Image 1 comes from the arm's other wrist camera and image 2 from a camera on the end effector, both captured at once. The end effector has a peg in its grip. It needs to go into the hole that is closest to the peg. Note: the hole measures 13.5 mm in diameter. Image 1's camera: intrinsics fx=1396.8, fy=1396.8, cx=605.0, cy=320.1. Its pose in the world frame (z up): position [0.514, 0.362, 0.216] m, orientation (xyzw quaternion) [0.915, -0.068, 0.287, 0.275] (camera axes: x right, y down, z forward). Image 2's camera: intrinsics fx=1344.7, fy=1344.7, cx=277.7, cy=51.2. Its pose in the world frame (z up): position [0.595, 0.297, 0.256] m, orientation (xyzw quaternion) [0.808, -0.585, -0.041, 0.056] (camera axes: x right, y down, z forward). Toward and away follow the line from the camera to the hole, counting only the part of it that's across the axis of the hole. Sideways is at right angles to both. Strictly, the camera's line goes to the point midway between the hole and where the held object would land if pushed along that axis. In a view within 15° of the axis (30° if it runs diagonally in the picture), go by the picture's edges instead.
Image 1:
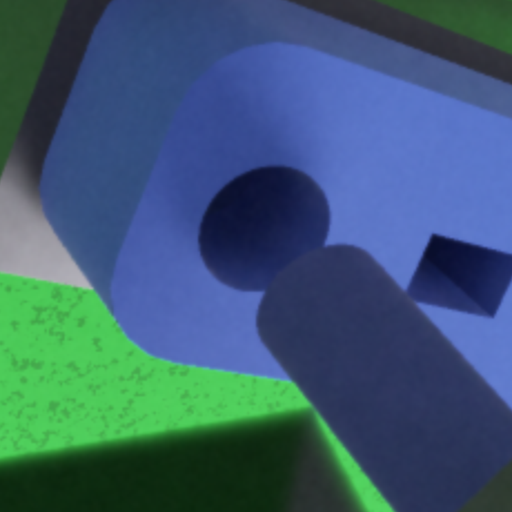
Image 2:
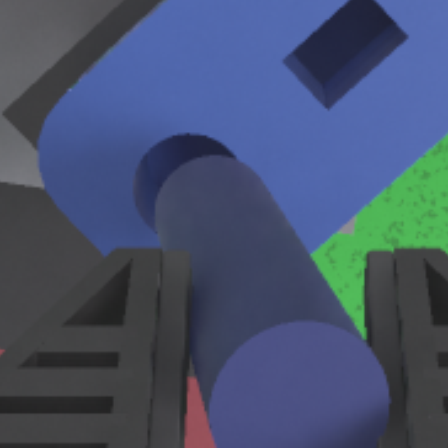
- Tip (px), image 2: x=213, y=213
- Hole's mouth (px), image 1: x=266, y=229
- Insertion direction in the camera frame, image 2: [0.00, -0.14, 0.99]
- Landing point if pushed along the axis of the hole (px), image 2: x=217, y=191
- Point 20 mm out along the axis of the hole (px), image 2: x=177, y=235
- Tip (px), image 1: x=320, y=302
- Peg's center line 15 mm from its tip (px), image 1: x=402, y=399
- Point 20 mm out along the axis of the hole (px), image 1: x=357, y=326

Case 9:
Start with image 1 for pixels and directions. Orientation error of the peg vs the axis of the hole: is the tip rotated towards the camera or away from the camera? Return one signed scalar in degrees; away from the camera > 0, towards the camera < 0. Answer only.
-9
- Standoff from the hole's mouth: 10.1 mm

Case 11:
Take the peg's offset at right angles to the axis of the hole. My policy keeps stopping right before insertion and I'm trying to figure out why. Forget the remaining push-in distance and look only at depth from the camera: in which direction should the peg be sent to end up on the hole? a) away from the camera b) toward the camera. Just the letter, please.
b

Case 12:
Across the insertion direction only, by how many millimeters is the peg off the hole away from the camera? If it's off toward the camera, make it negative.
+3.1 mm
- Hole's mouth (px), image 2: x=189, y=189
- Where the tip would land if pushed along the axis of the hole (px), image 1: x=277, y=255
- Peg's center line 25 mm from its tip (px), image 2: x=243, y=281
